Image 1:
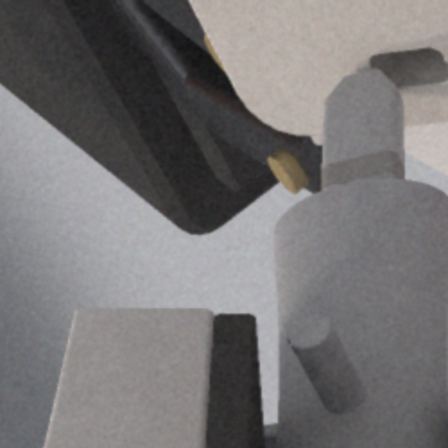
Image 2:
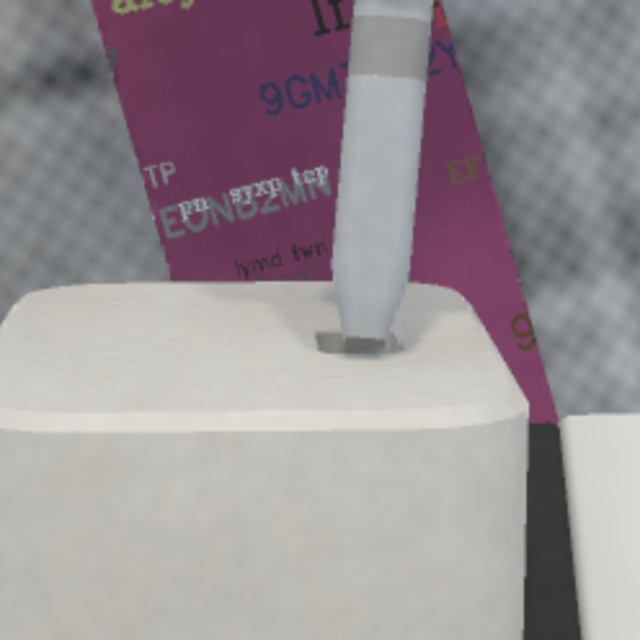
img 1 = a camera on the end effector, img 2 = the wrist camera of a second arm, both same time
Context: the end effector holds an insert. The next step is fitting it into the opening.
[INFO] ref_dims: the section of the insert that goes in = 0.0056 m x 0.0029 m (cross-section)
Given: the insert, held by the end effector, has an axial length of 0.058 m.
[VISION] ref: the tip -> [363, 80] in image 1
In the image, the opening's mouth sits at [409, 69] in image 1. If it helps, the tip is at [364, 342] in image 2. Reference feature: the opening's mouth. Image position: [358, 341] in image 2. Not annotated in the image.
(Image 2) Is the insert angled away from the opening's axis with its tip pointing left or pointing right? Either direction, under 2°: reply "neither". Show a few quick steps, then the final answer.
Tip at [364, 342]
10 mm back along its center line: [387, 79]
If it were straight, that would be at [366, 73]
The difference has a component of 21.8 px right
At about 26.64 px/mm, that's 21.8 / 26.64 = 0.8 mm
Its tail end leans asin(0.8 / 10) = 5° that way, so its tip points left
=> left
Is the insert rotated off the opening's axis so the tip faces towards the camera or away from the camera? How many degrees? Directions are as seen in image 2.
towards, 16°
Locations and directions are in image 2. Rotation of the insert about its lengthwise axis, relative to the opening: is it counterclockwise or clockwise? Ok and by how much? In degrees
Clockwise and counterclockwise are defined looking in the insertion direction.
clockwise, 3°
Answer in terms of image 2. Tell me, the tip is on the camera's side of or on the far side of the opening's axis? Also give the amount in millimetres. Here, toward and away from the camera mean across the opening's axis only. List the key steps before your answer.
Image 2: tip at [364, 342], opening at [358, 341]
Image 1: tip at [363, 80], opening at [409, 69]
Let g be the gap along the axis, d the offset away from image 2's camera, and s the offset to the right in image 2
s ≈ 0.2 mm
In image 2 it looks 0.0 mm out along the axis: 0.99 g + 0.16 d = 0.0
In image 1 it looks -2.8 mm across the axis (right is positive): 0.82 d + 0.57 s = -2.8
Solving: g = 0.6 mm, d = -3.6 mm
=> camera's side, 3.6 mm
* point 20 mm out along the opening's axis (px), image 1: [328, 265]
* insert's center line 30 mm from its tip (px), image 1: [362, 399]
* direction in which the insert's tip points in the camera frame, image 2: [-0.09, 1.00, 0.03]
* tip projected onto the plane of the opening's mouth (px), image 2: [364, 356]
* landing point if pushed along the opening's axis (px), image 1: [365, 75]
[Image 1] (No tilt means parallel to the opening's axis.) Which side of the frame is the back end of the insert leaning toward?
Right
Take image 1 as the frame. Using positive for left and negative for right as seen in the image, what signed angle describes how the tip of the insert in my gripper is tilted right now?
15°
